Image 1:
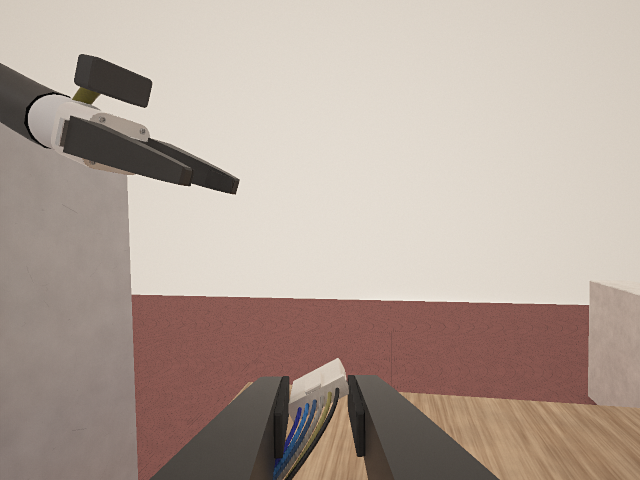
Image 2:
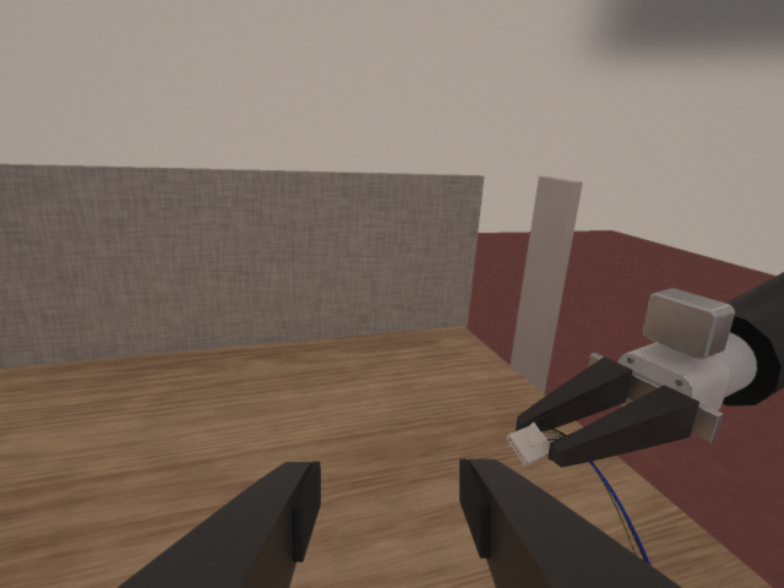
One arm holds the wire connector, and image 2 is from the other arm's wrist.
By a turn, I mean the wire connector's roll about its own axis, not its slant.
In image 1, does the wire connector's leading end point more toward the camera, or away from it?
away
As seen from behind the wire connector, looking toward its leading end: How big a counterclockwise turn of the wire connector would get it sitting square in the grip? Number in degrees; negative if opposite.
-27
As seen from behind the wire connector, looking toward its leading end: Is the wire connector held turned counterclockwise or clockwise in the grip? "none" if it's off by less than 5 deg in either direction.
counterclockwise
